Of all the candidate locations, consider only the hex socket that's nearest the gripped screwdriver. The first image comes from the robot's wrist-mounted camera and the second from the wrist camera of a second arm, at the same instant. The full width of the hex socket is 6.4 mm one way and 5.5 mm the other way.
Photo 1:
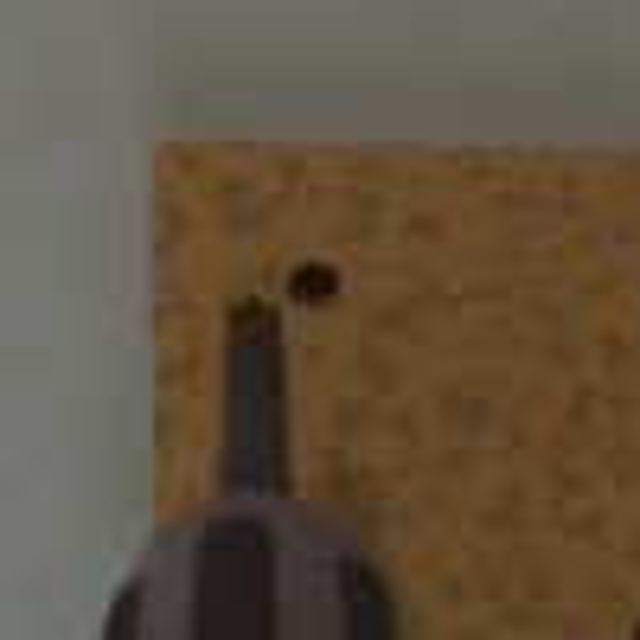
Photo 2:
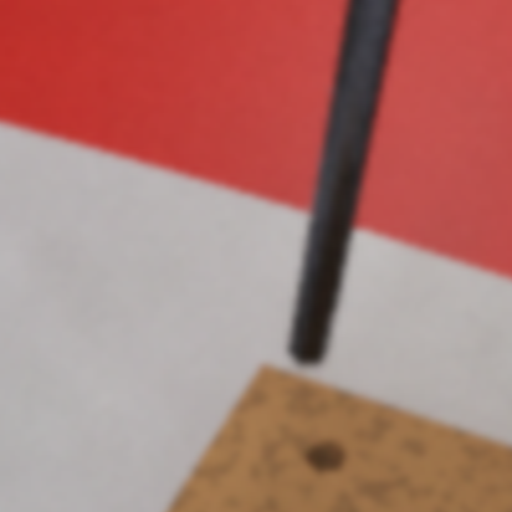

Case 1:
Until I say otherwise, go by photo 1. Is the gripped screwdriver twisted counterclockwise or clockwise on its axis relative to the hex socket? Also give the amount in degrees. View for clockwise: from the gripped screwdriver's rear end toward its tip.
Hard to tell from this view: probably between 7 degrees clockwise and 21 degrees counterclockwise. A closer look or another angle would help.
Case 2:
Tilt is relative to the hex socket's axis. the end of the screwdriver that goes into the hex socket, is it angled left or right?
left
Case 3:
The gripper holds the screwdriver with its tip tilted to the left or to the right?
The tip is tilted to the left.
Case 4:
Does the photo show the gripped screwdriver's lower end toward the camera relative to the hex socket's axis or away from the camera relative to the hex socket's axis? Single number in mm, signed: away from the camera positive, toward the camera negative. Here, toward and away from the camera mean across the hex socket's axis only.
-1
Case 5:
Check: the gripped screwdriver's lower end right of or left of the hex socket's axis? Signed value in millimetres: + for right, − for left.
-5
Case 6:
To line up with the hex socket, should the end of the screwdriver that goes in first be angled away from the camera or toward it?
toward
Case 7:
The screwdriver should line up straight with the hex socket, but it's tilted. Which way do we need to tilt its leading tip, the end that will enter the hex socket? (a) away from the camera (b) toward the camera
b
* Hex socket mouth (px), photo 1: (313, 289)
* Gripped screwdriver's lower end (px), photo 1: (254, 323)
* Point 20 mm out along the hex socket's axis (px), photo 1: (295, 348)
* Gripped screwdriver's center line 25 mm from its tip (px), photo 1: (254, 398)
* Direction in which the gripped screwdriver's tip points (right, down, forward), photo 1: [0.00, -0.20, 0.98]
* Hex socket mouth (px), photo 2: (326, 456)
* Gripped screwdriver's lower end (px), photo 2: (307, 354)
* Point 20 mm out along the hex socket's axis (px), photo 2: (328, 367)
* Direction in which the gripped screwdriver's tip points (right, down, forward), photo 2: [-0.13, 0.62, 0.77]
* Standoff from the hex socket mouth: 19 mm
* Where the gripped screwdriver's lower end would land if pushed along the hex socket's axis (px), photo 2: (306, 438)
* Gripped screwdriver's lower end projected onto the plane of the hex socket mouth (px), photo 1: (274, 269)
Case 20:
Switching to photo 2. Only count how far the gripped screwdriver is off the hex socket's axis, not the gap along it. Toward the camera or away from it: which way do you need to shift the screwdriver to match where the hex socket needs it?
Toward
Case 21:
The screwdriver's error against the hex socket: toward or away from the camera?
Away
